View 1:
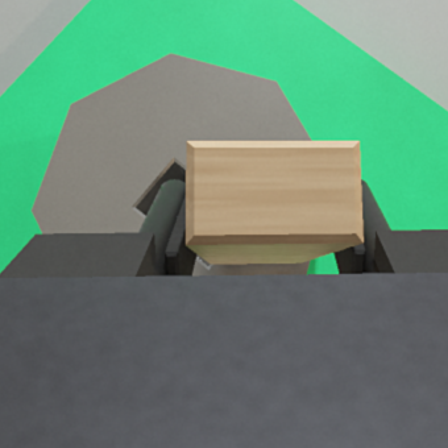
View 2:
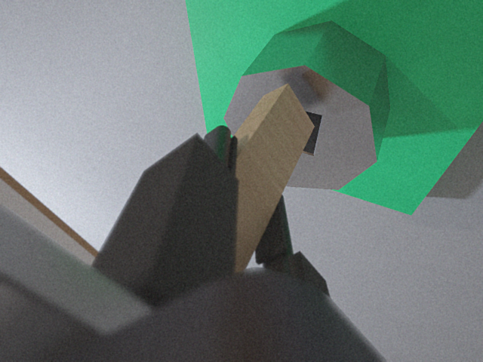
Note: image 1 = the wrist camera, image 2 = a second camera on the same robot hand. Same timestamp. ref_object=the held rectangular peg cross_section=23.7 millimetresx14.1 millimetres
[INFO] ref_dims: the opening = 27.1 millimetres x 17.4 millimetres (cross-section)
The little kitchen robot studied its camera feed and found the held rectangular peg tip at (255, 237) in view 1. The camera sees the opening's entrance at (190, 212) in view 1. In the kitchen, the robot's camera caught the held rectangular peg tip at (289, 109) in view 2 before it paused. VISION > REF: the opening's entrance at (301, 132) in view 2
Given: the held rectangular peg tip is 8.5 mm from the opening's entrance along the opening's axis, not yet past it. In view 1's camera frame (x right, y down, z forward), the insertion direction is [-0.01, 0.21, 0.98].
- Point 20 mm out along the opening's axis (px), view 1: (180, 199)
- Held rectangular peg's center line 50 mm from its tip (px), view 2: (245, 182)
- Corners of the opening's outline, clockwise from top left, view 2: (287, 107), (321, 116), (313, 154), (283, 146)
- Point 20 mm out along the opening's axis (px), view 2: (288, 158)
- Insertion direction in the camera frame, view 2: [0.42, -0.72, 0.55]
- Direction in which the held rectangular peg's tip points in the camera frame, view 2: [0.42, -0.67, 0.61]
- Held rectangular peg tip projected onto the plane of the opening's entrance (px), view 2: (295, 99)
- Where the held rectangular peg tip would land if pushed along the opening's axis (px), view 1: (256, 241)
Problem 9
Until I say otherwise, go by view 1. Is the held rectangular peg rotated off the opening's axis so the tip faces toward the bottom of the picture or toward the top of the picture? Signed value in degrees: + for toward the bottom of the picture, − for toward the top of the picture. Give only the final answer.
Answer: -3
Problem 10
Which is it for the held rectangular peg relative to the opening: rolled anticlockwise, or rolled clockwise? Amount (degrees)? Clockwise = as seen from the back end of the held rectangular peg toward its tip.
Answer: Anticlockwise, 39°
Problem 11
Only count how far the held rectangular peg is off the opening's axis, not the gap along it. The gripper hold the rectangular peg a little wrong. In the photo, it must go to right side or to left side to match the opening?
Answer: Left side
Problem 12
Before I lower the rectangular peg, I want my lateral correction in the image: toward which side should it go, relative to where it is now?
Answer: The left.
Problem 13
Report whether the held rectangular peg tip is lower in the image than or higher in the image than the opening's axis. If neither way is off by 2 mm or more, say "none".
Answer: Lower
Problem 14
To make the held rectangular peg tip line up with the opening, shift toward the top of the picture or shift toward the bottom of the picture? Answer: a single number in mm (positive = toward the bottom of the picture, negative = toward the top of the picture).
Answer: -8
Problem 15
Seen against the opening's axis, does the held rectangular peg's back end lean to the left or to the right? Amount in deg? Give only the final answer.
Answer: Right, 3°
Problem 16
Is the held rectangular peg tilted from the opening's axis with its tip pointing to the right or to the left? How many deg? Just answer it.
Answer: Left, 3°
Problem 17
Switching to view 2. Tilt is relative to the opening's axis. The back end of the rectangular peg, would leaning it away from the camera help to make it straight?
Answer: Yes
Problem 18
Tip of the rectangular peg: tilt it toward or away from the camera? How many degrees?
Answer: Toward, 4°
